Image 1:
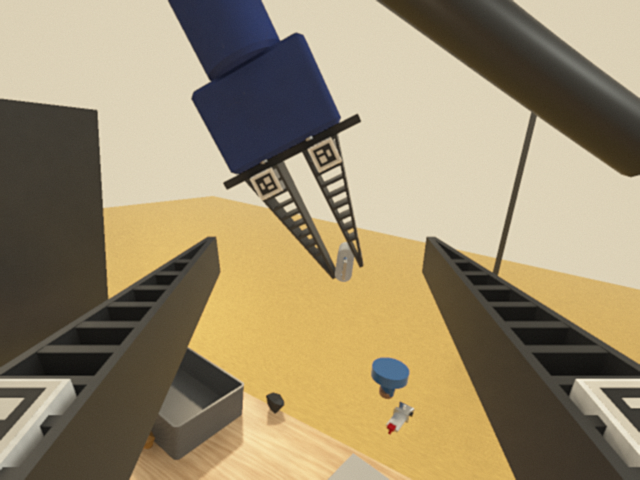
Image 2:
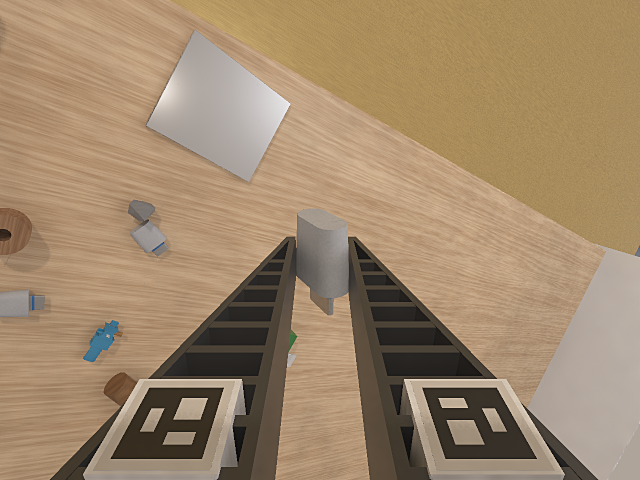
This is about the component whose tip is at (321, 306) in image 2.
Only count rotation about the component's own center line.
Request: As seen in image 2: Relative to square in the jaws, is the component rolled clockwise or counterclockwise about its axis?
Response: Counterclockwise
